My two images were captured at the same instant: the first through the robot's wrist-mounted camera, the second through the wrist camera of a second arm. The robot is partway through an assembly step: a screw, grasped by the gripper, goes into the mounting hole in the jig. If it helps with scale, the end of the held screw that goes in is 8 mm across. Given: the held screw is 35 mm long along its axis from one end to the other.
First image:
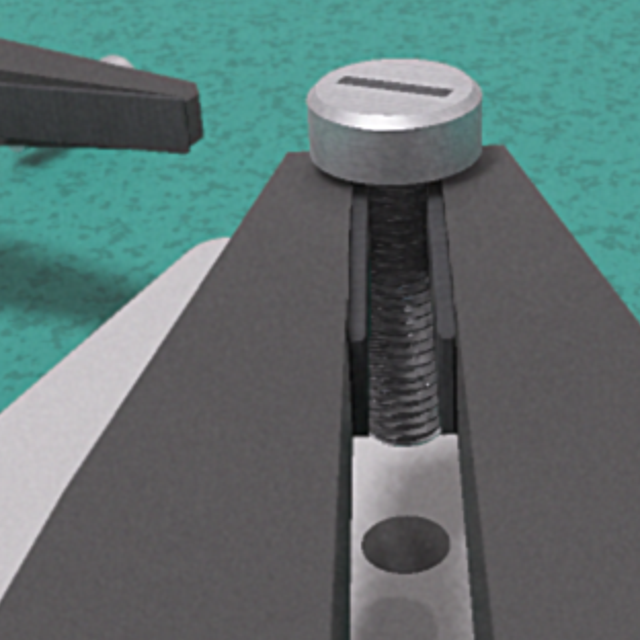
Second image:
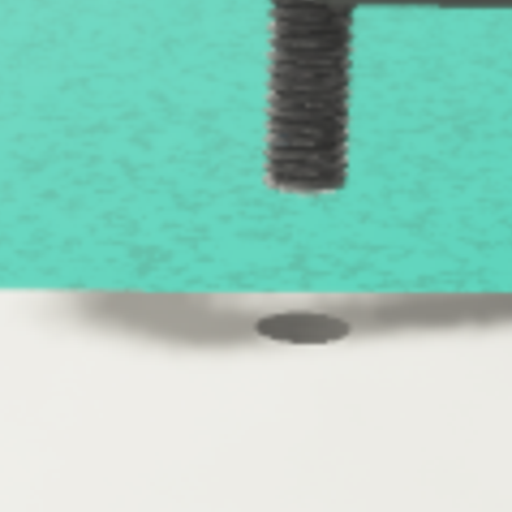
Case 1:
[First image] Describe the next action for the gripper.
It's lined up and straight, so push it straight in.
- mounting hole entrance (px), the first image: (405, 543)
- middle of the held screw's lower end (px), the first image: (404, 425)
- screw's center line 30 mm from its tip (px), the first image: (395, 138)
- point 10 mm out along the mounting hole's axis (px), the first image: (402, 460)
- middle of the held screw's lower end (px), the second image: (304, 184)
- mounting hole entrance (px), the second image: (303, 328)
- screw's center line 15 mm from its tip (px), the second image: (310, 20)
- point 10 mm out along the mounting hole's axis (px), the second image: (307, 225)
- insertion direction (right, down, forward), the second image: [0.00, 0.94, 0.35]
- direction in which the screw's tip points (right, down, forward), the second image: [0.00, 0.94, 0.35]
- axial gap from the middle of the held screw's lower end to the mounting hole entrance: 14 mm
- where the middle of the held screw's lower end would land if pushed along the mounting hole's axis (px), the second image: (299, 327)
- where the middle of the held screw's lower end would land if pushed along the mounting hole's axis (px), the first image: (408, 542)
